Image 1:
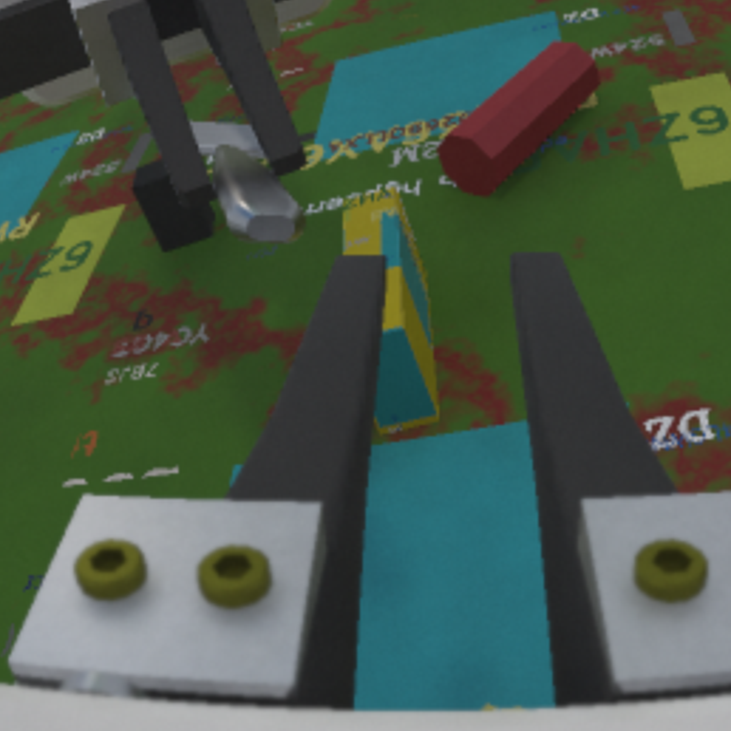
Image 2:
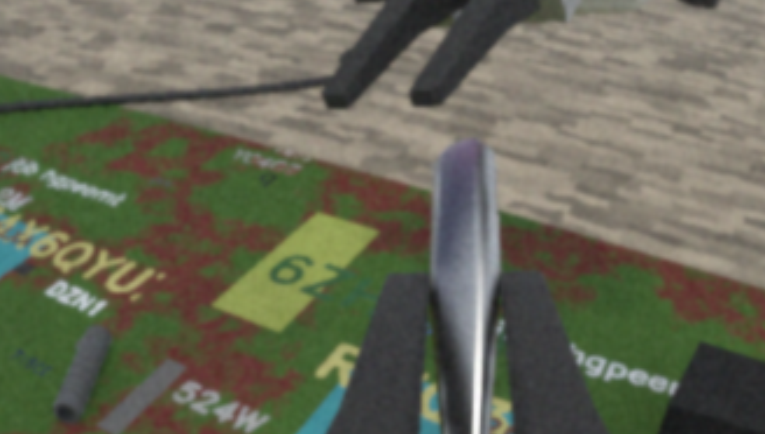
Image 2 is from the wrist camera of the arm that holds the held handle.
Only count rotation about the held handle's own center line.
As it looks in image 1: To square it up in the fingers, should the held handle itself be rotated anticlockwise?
yes
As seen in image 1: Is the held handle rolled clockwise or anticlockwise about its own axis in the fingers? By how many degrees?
clockwise, 23.1°
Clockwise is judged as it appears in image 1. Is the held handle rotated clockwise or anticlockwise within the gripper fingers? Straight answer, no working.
clockwise
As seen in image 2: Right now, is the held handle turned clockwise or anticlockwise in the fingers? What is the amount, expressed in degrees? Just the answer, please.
anticlockwise, 23.1°
